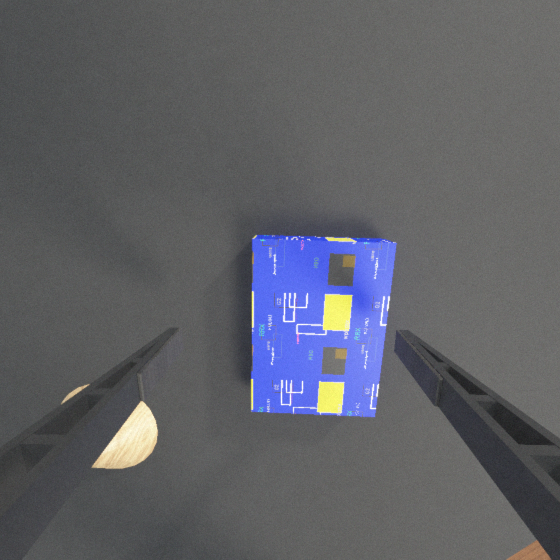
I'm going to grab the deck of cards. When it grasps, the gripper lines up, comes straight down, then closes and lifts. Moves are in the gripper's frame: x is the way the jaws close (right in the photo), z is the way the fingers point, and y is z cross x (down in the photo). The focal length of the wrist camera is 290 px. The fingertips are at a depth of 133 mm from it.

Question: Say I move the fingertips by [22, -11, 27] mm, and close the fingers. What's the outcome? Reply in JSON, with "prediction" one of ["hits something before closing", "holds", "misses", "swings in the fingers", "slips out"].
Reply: {"prediction": "holds"}

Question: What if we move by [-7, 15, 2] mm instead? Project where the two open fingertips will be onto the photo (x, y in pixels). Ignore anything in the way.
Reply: [173, 365] and [376, 368]

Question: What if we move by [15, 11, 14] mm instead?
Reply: [223, 346] and [412, 348]
